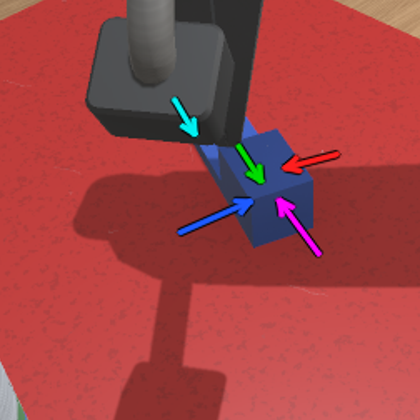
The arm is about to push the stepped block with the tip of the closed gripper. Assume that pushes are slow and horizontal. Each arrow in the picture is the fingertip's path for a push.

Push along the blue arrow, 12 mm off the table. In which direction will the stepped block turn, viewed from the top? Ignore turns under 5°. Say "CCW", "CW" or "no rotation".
CCW
